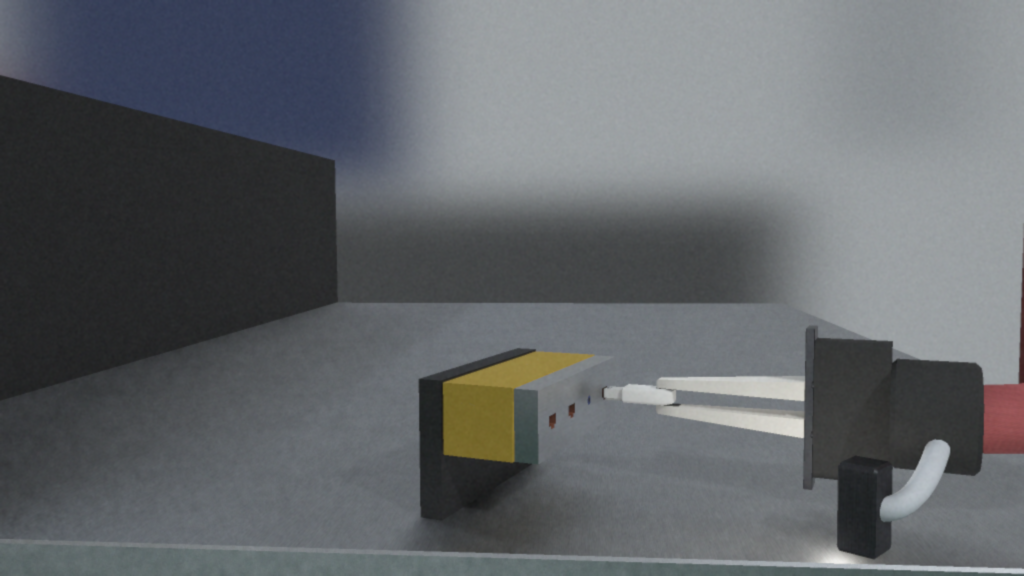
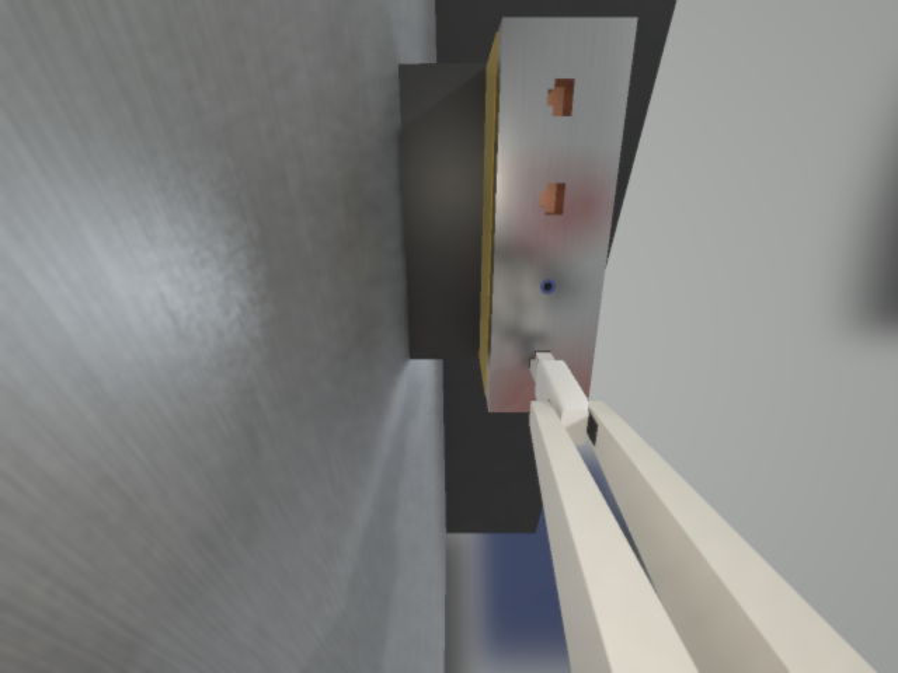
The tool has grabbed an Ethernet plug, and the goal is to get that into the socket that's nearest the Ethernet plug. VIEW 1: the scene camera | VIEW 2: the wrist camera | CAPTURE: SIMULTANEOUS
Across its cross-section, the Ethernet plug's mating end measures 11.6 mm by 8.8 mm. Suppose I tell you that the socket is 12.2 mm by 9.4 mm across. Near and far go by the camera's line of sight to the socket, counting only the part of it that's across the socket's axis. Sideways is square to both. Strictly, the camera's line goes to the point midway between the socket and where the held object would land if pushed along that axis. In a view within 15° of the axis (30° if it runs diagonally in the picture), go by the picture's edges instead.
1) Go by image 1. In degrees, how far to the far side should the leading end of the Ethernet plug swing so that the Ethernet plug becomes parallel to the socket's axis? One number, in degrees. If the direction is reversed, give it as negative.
0
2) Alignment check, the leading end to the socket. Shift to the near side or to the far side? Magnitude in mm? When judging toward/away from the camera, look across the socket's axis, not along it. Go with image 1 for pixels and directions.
0.2 mm to the near side
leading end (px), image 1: (606, 391)
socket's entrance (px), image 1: (604, 391)
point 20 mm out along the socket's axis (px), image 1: (630, 393)
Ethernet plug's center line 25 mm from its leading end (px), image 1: (638, 394)
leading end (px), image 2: (542, 364)
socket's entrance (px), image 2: (541, 363)
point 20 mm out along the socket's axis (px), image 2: (551, 382)
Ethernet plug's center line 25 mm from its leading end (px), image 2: (555, 390)
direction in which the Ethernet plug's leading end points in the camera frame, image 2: [0.00, -0.35, 0.94]
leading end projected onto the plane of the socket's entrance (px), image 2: (541, 363)
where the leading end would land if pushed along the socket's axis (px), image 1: (604, 391)
